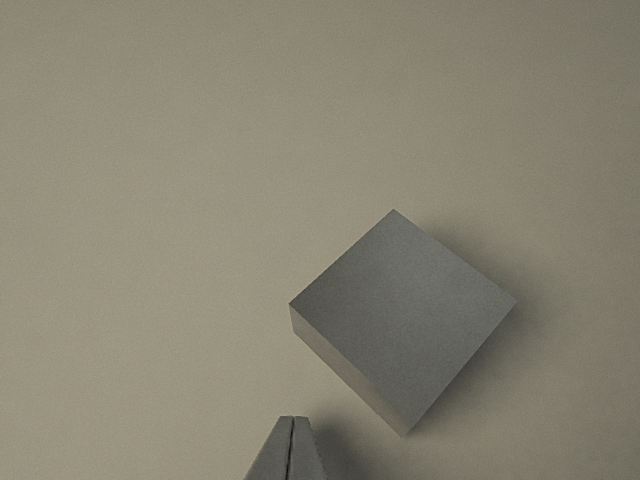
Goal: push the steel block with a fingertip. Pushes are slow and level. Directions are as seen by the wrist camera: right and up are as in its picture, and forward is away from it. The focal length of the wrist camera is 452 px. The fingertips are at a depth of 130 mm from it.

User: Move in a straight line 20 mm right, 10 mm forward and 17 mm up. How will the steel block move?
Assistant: It slides along with almost no turn.

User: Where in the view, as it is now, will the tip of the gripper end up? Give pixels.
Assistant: (360, 359)
